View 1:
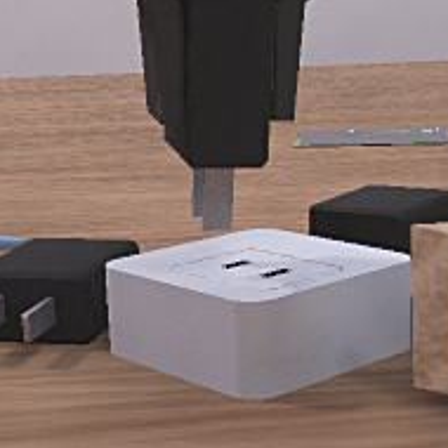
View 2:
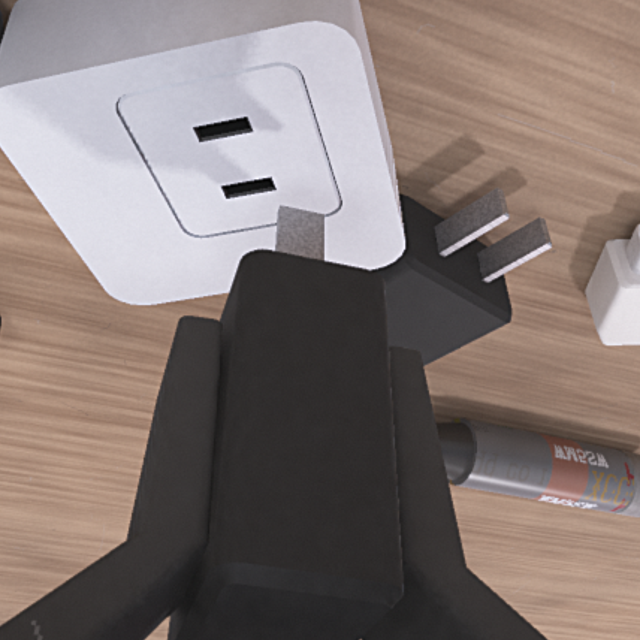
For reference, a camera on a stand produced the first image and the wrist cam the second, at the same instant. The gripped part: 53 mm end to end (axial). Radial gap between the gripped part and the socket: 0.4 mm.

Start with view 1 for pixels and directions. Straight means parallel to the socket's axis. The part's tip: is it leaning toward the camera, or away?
away
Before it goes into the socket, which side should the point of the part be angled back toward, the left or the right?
It should be angled back toward the right.
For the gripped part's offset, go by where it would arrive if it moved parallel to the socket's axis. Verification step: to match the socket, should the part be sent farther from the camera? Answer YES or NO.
NO
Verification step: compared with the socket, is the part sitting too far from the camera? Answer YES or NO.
YES
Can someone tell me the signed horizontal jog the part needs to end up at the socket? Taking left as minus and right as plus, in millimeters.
+10 mm
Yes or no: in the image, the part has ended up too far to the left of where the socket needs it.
Yes
